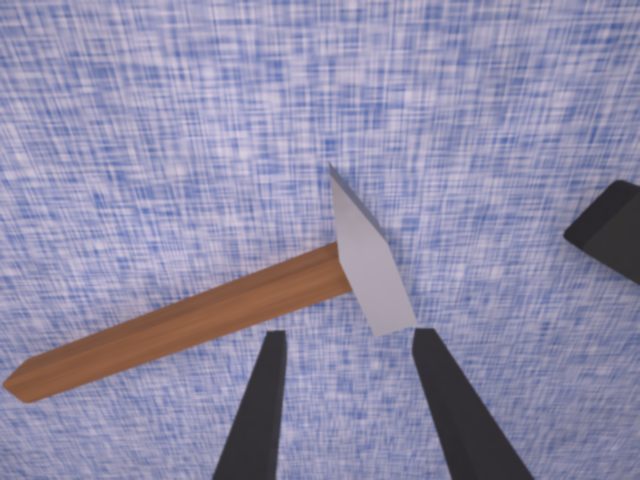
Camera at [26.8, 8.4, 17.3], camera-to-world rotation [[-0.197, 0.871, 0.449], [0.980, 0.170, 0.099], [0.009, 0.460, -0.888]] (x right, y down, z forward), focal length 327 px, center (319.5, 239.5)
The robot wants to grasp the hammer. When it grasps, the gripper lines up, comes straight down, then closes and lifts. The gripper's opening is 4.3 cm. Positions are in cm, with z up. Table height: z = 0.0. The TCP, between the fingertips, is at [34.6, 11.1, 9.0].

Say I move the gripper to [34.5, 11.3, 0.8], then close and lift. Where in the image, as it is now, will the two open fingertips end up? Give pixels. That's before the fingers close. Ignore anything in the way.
[302, 232] and [378, 231]

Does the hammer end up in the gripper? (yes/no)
no
